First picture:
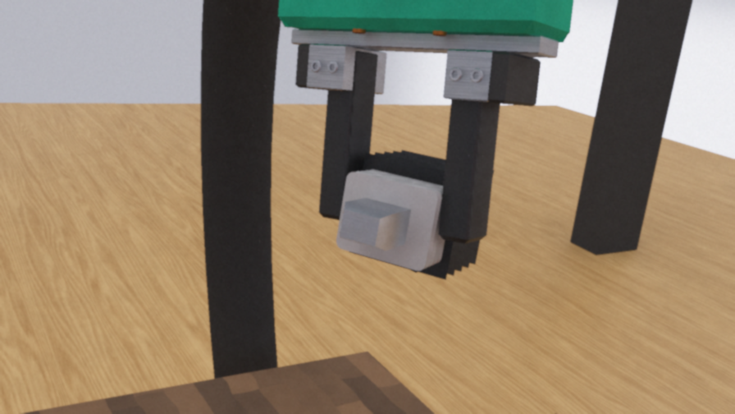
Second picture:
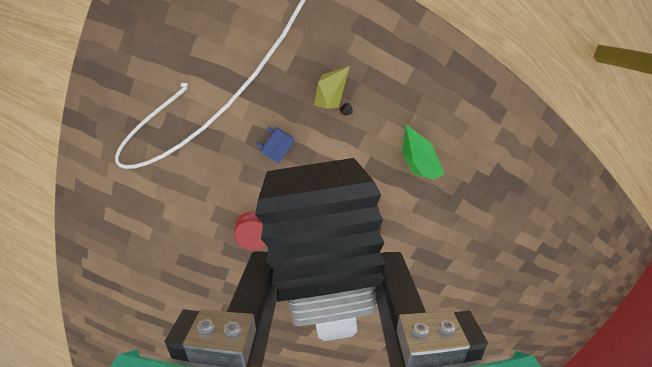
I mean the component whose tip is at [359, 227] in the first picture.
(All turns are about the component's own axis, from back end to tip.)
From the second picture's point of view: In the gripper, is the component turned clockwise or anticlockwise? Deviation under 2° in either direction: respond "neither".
anticlockwise
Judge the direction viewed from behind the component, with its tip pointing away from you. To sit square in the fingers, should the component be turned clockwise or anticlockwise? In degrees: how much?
clockwise, 6°
